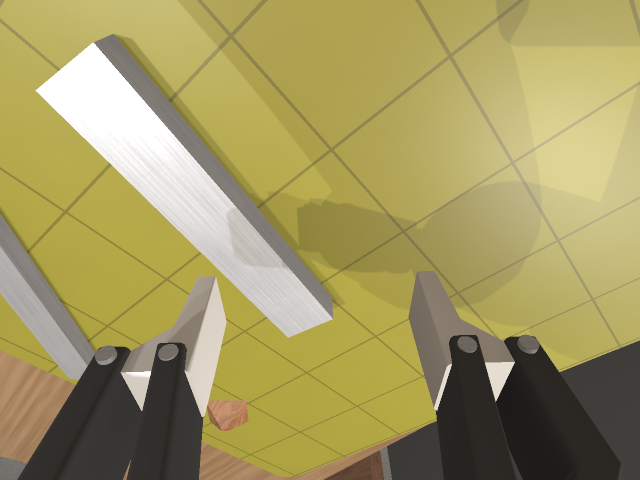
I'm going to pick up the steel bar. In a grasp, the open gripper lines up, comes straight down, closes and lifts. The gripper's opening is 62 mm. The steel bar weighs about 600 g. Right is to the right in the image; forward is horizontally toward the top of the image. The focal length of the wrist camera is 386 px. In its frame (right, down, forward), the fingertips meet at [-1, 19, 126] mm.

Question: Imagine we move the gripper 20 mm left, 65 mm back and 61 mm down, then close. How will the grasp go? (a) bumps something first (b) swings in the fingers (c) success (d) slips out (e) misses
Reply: b

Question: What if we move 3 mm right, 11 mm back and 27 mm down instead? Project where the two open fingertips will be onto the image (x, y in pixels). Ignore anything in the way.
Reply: [246, 271] and [402, 267]

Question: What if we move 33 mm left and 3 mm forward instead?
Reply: [116, 296] and [311, 292]
